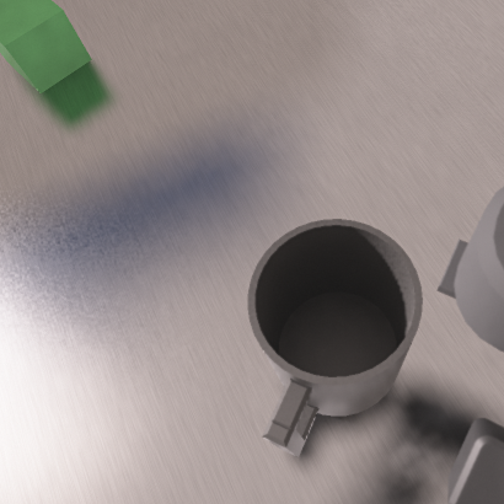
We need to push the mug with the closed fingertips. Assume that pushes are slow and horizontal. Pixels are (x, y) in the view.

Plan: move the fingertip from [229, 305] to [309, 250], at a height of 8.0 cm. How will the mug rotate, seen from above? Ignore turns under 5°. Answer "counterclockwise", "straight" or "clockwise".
clockwise
